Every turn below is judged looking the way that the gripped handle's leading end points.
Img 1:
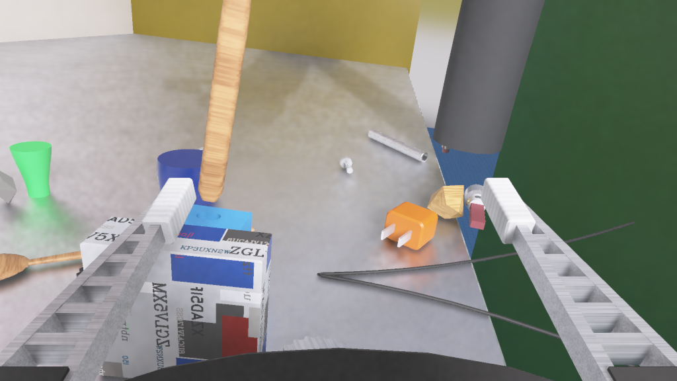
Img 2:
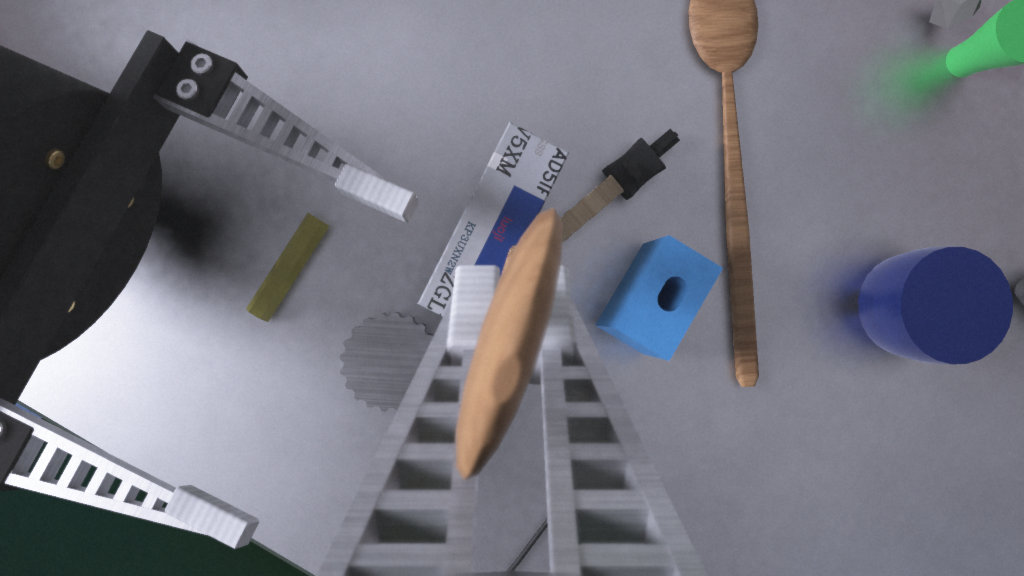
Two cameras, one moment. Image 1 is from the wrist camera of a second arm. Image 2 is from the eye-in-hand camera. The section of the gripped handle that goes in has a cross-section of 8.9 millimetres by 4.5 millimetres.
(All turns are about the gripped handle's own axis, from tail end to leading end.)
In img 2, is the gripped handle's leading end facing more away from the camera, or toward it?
Away
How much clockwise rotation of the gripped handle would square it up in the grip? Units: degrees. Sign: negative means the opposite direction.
-19
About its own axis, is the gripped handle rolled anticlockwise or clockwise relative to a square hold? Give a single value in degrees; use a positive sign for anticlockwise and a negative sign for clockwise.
-19
